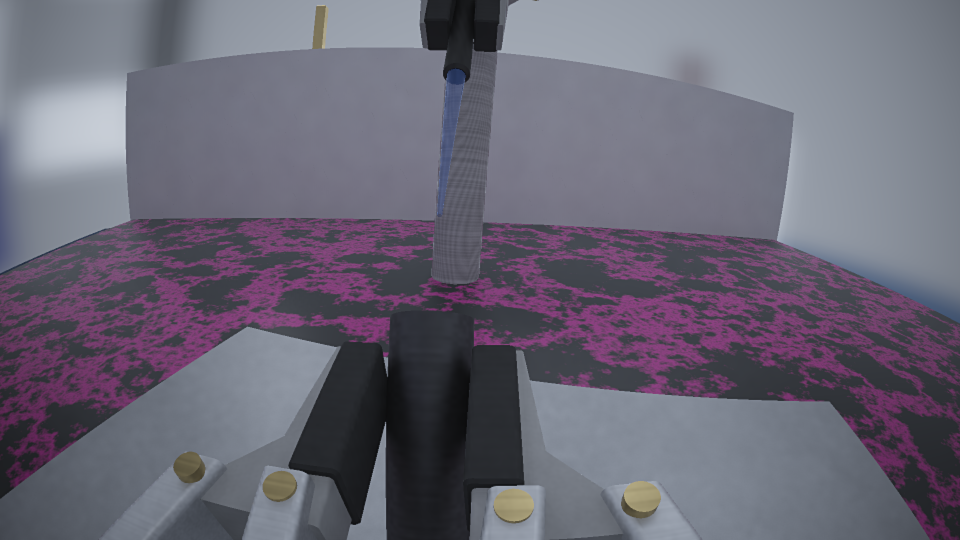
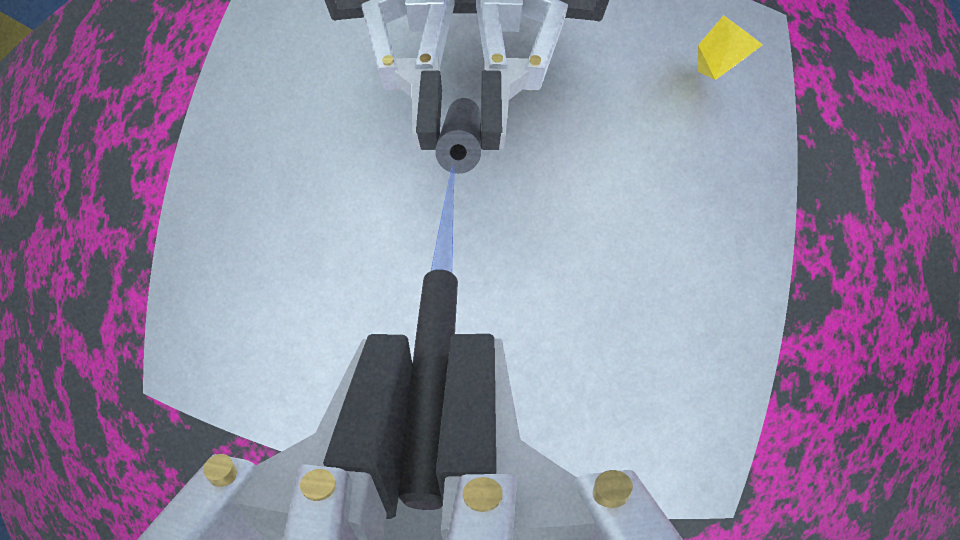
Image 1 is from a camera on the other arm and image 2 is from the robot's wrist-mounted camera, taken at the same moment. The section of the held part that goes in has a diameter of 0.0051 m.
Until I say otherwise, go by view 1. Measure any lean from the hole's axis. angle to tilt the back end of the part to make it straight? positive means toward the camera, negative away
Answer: +12°
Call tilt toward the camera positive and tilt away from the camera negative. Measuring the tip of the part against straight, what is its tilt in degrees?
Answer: +12°
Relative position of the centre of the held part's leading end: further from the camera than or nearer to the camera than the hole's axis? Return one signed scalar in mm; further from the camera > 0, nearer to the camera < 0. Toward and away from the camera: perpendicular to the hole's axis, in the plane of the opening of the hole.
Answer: -2
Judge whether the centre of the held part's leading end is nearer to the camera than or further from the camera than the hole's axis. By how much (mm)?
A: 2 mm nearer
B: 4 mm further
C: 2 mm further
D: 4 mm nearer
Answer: A
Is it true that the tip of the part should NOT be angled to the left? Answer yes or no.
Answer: yes
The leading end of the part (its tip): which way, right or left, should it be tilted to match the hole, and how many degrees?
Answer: Right, 2°
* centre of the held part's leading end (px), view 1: [439, 215]
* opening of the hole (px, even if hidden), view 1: [432, 318]
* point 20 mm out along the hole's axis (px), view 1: [436, 222]
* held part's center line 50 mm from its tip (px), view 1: [456, 71]
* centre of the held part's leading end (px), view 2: [453, 167]
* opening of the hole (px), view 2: [458, 152]
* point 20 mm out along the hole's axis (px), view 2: [455, 170]
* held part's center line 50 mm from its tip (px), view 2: [440, 285]
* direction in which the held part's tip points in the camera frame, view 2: [-0.01, -0.69, 0.73]
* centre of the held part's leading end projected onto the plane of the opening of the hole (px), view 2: [456, 148]
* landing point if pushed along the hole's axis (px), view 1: [435, 317]
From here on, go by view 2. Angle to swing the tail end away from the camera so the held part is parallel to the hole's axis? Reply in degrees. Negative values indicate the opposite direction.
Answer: -12
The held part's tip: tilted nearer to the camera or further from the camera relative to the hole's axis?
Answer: nearer
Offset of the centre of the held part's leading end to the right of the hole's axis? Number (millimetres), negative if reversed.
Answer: -1
